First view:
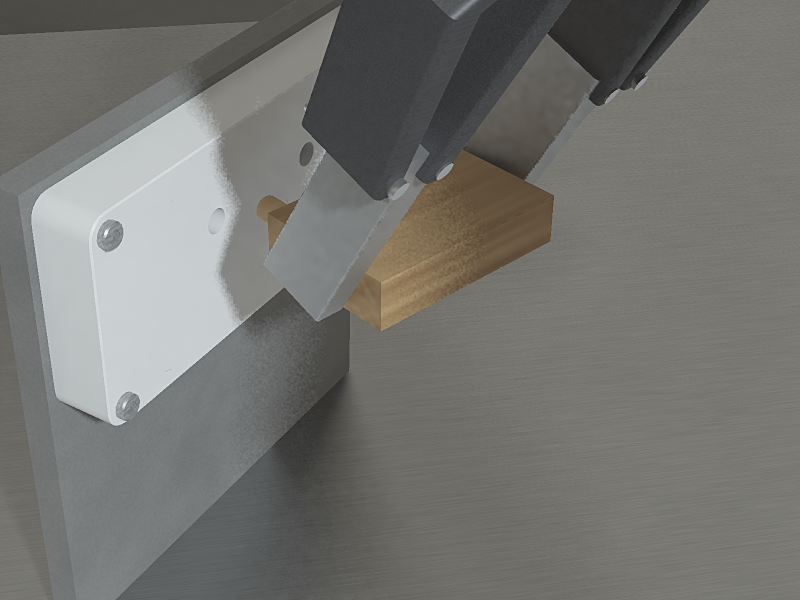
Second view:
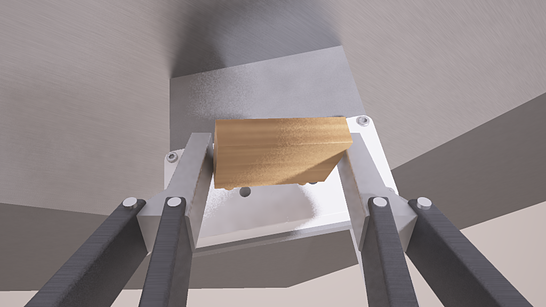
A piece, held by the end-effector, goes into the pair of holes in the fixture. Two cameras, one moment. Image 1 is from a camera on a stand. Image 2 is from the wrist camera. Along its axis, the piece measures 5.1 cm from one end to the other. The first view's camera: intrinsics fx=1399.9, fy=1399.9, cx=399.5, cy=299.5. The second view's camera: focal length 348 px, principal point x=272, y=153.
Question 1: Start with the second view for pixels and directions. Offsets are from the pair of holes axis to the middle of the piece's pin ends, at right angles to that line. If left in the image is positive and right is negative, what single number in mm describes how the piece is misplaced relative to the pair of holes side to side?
+6.5 mm
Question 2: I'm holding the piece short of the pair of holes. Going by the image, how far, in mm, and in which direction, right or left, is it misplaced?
6.5 mm, left
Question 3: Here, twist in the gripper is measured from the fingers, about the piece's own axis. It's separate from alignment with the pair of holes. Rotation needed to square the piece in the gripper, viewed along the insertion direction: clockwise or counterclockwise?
Clockwise
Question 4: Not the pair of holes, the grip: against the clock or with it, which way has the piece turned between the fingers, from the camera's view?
against
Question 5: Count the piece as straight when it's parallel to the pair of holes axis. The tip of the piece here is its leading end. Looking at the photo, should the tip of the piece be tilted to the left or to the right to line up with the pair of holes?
To the right.
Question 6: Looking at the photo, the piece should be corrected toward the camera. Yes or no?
No
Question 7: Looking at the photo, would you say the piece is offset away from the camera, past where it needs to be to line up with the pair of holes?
No
